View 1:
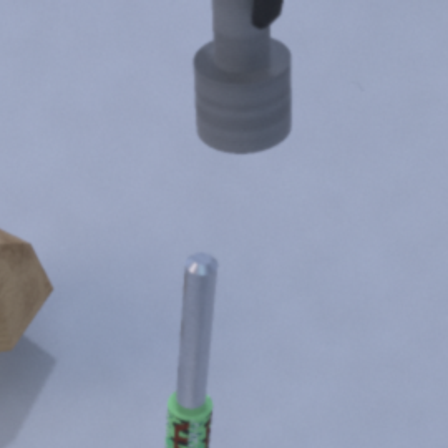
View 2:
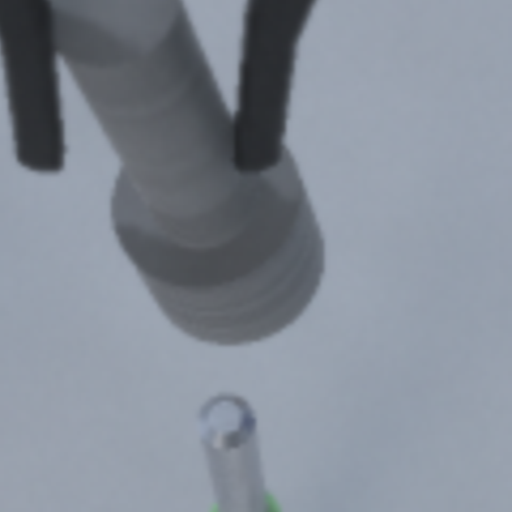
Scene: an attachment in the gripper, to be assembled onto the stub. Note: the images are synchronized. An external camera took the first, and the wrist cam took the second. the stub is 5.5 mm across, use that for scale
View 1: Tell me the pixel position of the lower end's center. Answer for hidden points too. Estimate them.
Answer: (243, 128)
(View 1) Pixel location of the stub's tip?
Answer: (202, 258)
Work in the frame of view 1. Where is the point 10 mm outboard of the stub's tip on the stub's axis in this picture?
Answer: (205, 213)
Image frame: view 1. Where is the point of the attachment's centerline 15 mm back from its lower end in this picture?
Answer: (241, 44)
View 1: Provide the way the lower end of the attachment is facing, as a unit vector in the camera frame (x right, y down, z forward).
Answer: [0.11, 0.75, 0.66]
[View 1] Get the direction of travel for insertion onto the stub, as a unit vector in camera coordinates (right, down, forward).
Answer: [0.02, 0.68, 0.73]
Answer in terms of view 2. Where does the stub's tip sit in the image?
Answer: (225, 417)
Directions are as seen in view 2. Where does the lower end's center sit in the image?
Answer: (236, 261)
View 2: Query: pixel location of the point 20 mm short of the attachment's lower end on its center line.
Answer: (183, 154)
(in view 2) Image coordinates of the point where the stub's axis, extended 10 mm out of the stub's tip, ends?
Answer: (218, 381)
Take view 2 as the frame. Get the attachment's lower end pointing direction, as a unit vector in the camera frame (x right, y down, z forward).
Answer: [0.22, 0.45, 0.86]
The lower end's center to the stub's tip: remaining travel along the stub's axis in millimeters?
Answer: 26.6 mm
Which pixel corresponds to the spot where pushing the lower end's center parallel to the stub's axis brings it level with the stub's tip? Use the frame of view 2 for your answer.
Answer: (252, 372)
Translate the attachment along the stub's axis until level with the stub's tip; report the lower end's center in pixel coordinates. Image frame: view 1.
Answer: (231, 254)
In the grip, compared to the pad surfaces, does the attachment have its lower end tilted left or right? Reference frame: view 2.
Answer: right
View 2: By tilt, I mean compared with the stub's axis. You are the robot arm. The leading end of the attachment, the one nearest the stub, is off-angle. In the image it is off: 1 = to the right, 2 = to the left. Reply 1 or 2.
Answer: 1
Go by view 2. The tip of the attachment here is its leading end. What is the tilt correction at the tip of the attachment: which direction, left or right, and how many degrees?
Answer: Left, 8°
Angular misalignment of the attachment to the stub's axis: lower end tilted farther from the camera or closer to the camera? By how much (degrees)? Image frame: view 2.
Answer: 1° closer
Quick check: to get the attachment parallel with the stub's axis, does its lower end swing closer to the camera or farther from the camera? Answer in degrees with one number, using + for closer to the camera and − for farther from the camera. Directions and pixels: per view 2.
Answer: -1
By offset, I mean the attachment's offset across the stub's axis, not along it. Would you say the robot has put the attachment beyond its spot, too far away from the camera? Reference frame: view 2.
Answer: Yes
